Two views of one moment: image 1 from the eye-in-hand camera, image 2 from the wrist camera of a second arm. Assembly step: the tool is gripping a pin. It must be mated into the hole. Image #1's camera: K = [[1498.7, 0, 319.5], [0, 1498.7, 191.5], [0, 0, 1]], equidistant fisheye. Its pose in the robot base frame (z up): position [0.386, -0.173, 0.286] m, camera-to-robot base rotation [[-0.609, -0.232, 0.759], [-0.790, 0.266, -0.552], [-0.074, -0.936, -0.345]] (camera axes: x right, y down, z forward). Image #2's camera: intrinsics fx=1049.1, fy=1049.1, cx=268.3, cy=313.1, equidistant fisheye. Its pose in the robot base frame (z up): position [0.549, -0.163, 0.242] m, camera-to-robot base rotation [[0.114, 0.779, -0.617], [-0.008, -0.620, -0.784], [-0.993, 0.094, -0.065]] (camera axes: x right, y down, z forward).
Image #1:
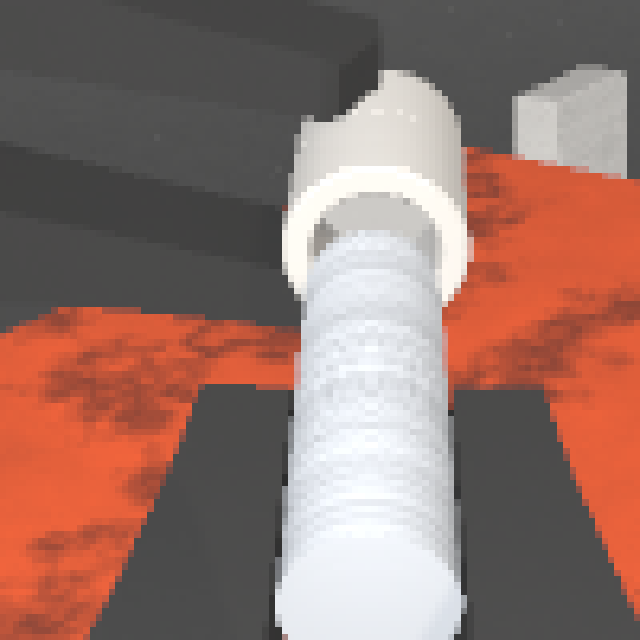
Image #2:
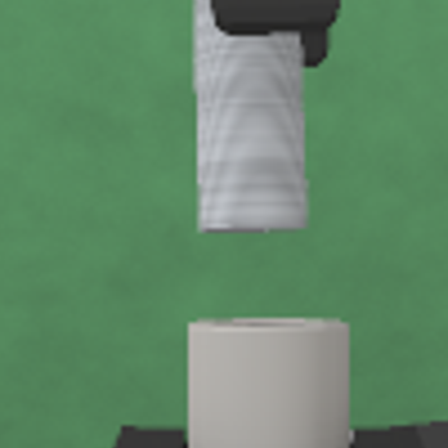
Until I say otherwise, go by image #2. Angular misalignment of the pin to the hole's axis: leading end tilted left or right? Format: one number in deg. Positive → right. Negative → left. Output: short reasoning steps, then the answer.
Leading end at (253, 229)
20 mm back along its center line: (247, 41)
If it were straight, that would be at (253, 40)
The difference has a component of 5.7 px left
At about 9.51 px/mm, that's 5.7 / 9.51 = 0.6 mm
Its back end leans asin(0.6 / 20) = 2° that way, so its leading end points right
Final answer: 2
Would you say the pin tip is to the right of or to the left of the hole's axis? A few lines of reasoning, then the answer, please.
Leading end at (253, 229), hole at (268, 322)
Gap along the axis ≈ 9.7 mm
Pushed straight in, it lands at (253, 322)
Its miss has a component of 15.4 px left
Scale that way ≈ 9.62 px/mm
Offset = 15.4 / 9.62 = 1.6 mm
Final answer: Left
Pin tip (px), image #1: (372, 291)
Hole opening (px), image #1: (375, 253)
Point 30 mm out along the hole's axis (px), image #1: (365, 449)
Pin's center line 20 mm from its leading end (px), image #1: (371, 421)
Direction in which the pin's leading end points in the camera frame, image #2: [0.03, 1.00, 0.03]
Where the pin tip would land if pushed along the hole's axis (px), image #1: (375, 237)
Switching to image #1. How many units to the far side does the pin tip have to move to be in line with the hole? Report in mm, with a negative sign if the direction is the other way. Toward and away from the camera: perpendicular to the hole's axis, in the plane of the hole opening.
1.6
